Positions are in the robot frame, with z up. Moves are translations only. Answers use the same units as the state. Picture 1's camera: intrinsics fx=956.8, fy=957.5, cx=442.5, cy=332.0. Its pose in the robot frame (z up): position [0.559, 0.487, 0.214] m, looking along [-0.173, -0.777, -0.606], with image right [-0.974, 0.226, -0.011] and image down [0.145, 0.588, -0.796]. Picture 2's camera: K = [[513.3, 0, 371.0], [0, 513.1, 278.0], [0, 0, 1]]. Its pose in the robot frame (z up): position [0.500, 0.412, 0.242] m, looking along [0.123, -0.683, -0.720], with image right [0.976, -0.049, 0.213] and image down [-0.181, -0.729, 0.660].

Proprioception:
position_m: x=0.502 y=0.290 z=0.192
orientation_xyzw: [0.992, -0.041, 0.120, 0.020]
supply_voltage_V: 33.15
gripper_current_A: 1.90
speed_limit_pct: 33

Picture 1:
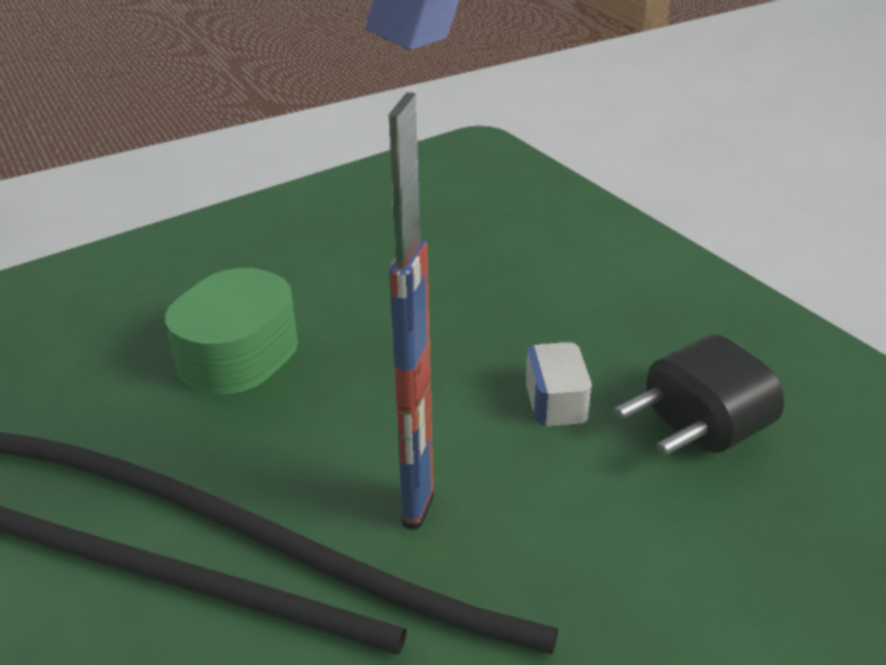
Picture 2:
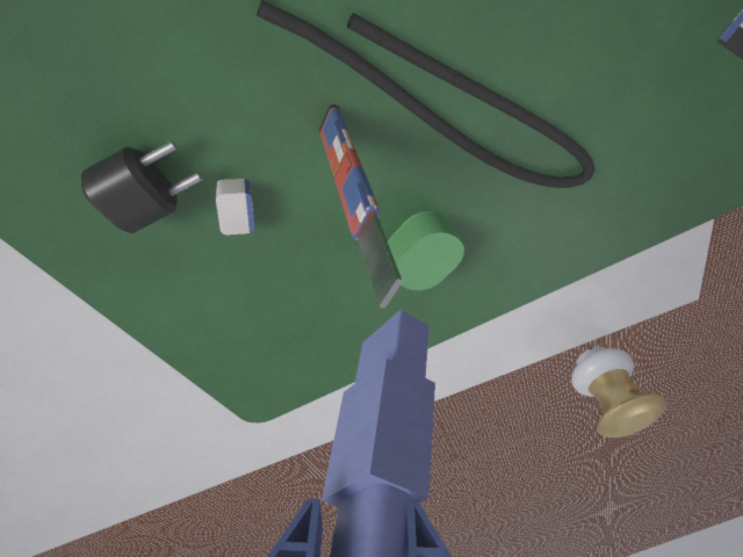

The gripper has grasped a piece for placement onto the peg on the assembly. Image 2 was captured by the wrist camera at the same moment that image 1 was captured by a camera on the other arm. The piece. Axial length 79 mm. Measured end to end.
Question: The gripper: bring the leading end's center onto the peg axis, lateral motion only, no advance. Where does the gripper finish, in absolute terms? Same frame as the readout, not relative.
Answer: x=0.504 y=0.294 z=0.192
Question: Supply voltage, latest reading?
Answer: 33.15 V
